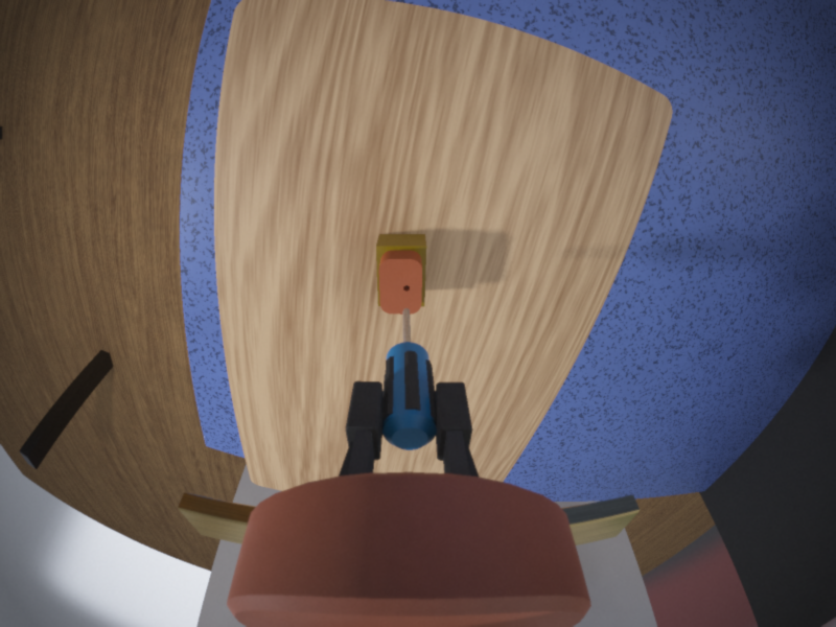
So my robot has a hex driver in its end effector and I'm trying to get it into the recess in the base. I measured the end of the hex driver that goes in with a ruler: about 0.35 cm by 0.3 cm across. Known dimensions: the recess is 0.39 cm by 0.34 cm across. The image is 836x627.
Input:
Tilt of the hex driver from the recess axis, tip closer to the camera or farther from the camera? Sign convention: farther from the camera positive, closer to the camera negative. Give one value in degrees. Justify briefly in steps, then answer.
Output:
If it were straight, the hex driver would be seen about 30° from end-on
It's seen about 30° from end-on
Its tail end leans 30 - 30 = 0°
Final answer: 0

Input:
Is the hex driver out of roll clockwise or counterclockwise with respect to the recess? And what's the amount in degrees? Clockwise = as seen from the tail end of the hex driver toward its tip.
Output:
Hard to tell from this view: somewhere between 48 deg clockwise and 3 deg clockwise. A closer look or another angle would help.

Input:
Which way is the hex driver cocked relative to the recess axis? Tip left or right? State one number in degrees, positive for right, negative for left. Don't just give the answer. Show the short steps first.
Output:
Tip at [406, 310]
50 mm back along its center line: [408, 376]
If it were straight, that would be at [404, 376]
The difference has a component of 3.2 px right
At about 2.61 px/mm, that's 3.2 / 2.61 = 1.2 mm
Its tail end leans asin(1.2 / 50) = 1° that way, so its tip points left
Final answer: -1
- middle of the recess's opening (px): [406, 288]
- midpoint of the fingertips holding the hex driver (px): [409, 398]
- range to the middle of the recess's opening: 20.4 cm
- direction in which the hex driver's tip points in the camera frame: [-0.04, -0.51, 0.86]
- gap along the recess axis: 27.4 mm
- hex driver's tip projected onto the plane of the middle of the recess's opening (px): [406, 286]
